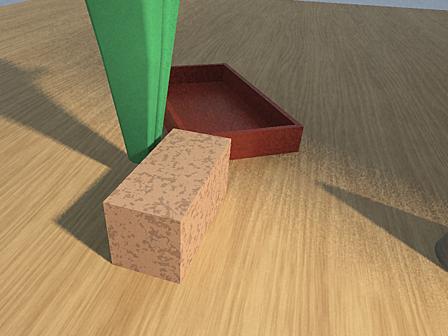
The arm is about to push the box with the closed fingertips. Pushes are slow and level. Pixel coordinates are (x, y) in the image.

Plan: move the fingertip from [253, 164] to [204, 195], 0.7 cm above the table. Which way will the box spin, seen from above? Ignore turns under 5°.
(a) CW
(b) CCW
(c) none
c
